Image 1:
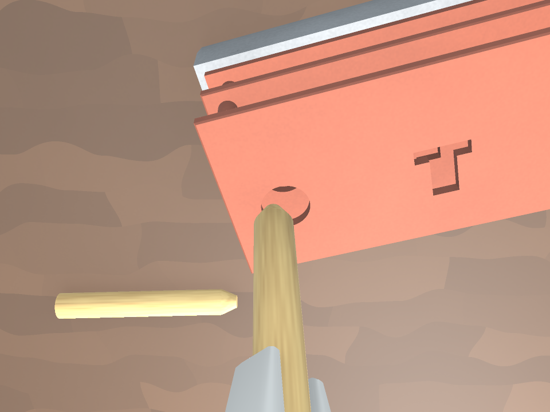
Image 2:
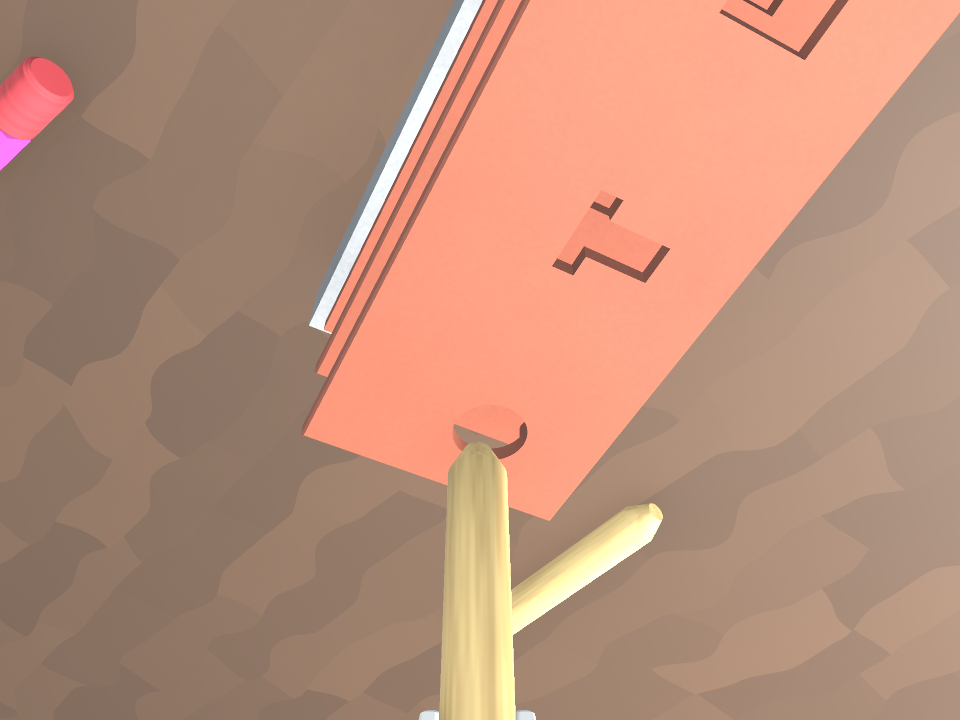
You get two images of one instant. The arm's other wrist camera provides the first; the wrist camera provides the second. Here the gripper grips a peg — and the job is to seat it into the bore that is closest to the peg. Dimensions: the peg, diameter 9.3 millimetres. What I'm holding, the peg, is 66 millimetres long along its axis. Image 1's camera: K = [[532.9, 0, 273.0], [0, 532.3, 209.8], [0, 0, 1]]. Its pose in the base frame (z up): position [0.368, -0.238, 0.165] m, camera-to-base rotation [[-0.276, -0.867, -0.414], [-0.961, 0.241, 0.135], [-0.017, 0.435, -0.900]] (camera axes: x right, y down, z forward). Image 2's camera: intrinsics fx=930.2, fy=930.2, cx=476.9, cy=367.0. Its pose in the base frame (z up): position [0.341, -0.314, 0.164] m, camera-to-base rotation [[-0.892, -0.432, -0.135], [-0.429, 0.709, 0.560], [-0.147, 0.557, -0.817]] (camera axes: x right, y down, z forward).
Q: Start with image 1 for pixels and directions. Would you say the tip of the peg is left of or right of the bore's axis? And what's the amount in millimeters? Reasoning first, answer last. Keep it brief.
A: Leading end at (273, 211), bore at (285, 206)
Gap along the axis ≈ 1.7 mm
Pushed straight in, it lands at (272, 207)
Its miss has a component of 12.7 px left
Scale that way ≈ 4.07 px/mm
Offset = 12.7 / 4.07 = 3.1 mm
Answer: Left, 3.1 mm

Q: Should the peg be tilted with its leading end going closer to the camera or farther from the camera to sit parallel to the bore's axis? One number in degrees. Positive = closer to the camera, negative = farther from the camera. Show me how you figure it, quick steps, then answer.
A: Leading end at (273, 211)
30 mm back along its center line: (276, 298)
If it were straight, that would be at (276, 298)
The difference has a component of 0.0 px farther from the camera
At about 3.67 px/mm, that's 0.0 / 3.67 = 0.0 mm
Its tail end leans asin(0.0 / 30) = 0° that way
Answer: 0

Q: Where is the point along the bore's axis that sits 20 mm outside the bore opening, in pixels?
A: (289, 259)

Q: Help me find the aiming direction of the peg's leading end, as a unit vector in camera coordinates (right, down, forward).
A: [-0.02, -0.57, 0.82]

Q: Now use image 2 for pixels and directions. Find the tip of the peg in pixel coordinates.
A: (477, 451)

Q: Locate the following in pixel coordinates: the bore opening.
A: (489, 433)

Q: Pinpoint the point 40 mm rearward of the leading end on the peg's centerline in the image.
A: (477, 668)

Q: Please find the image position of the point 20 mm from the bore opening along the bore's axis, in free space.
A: (491, 527)

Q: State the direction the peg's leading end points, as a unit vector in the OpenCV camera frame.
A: [0.00, -0.62, 0.78]

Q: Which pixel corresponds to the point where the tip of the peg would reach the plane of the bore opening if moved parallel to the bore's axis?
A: (477, 444)

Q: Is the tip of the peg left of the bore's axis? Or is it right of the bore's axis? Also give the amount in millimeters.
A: Left, 2.0 mm
